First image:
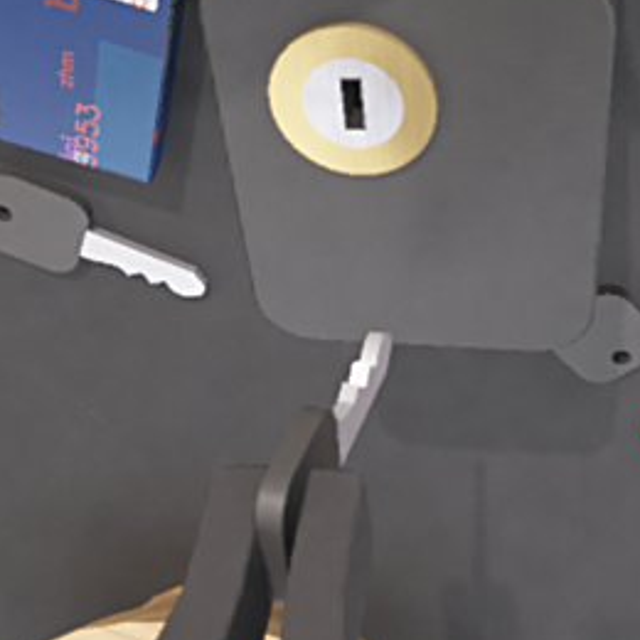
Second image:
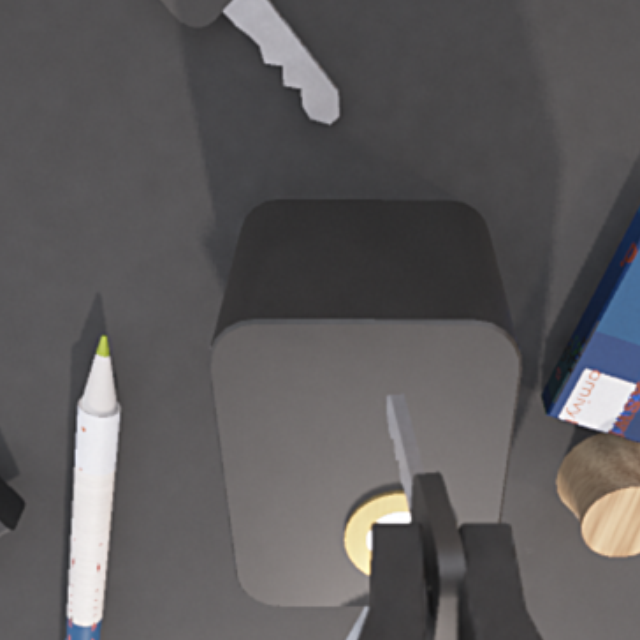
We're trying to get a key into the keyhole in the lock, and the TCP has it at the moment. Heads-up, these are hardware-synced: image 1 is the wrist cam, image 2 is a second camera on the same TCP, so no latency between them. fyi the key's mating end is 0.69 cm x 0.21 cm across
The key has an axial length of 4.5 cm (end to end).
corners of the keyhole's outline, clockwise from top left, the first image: (338, 77), (361, 77), (366, 130), (344, 129)
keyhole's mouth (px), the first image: (352, 104)
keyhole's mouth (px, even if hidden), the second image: (401, 540)
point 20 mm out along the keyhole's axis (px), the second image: (405, 615)
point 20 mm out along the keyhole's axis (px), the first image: (324, 199)
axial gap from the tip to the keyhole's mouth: 7.1 mm
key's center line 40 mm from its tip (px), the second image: (441, 596)
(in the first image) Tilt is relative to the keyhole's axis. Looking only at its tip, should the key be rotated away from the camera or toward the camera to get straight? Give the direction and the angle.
Toward the camera, 4°
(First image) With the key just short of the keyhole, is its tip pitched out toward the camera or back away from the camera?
Back away from the camera
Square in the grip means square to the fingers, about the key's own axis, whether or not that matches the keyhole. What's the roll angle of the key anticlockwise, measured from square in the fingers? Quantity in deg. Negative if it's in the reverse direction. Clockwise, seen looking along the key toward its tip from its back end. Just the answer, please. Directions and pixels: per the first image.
-1
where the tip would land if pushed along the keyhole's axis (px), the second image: (392, 377)
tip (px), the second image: (393, 401)
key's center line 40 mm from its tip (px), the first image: (287, 535)
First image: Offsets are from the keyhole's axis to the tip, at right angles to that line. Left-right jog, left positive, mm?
11.6 mm
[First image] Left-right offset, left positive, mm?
-11.6 mm
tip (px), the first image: (383, 339)
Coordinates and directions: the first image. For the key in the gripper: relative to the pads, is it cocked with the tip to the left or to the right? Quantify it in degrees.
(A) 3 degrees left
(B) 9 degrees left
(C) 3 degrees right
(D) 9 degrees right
D
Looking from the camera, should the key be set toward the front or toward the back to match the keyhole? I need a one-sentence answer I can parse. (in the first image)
It should be set toward the front.
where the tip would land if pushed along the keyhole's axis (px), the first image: (391, 306)
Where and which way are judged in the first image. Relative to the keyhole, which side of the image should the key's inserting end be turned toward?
Left
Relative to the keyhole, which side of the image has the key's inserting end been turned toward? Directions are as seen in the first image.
Right
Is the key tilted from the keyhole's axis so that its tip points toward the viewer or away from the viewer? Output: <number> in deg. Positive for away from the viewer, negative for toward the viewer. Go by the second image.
-7
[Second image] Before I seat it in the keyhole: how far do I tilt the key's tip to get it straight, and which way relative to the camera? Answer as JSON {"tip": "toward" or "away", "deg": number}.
{"tip": "away", "deg": 7}
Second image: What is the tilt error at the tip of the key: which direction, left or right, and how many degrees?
Left, 7°
